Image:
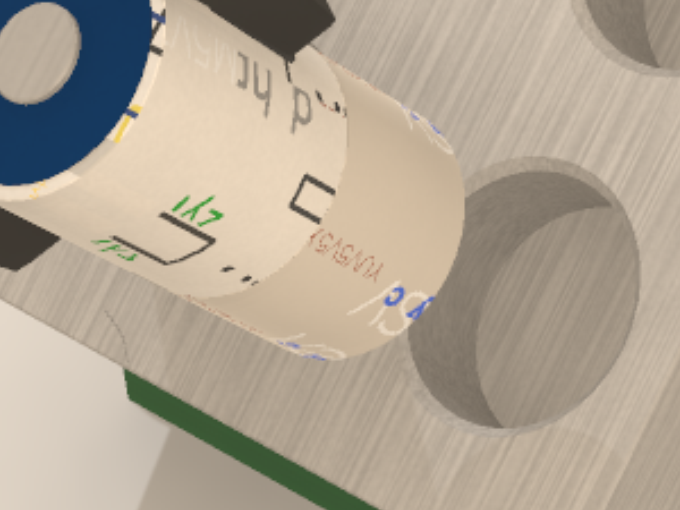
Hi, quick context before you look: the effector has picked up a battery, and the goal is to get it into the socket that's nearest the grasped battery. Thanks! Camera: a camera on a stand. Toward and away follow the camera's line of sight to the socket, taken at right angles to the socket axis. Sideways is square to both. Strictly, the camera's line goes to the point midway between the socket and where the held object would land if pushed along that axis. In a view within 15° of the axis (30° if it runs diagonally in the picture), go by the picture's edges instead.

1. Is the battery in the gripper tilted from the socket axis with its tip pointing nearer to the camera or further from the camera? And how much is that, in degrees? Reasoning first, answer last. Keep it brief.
Tip at (352, 231)
50 mm back along its center line: (101, 90)
If it were straight, that would be at (100, 109)
The difference has a component of 8.0 px further from the camera
At about 6.8 px/mm, that's 8.0 / 6.8 = 1.2 mm
Its tail end leans asin(1.2 / 50) = 1° that way, so its tip points nearer to the camera
Answer: 1° nearer
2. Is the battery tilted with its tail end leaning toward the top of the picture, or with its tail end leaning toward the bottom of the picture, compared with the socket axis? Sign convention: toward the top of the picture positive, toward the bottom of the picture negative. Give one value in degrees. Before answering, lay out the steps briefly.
Tip at (352, 231)
50 mm back along its center line: (101, 90)
If it were straight, that would be at (100, 109)
The difference has a component of 17.3 px toward the top of the picture
At about 9.05 px/mm, that's 17.3 / 9.05 = 1.9 mm
Its tail end leans asin(1.9 / 50) = 2° that way, so its tip points toward the bottom of the picture
Answer: 2
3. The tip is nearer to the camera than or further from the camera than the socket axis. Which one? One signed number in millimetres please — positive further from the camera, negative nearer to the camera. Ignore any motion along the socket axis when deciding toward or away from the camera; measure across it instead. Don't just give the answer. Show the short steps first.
Tip at (352, 231), socket at (513, 295)
Gap along the axis ≈ 22.7 mm
Pushed straight in, it lands at (450, 279)
Its miss has a component of 63.6 px further from the camera
Scale that way ≈ 6.41 px/mm
Offset = 63.6 / 6.41 = 9.9 mm
Answer: 9.9
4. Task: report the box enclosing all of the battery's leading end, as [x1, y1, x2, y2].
[241, 105, 466, 360]
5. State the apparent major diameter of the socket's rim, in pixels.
266
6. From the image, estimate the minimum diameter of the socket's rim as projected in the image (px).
217
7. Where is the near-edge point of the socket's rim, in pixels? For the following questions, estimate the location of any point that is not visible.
(613, 344)
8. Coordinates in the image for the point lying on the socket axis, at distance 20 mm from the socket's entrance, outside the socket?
(428, 253)
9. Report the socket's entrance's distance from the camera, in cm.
45.1 cm
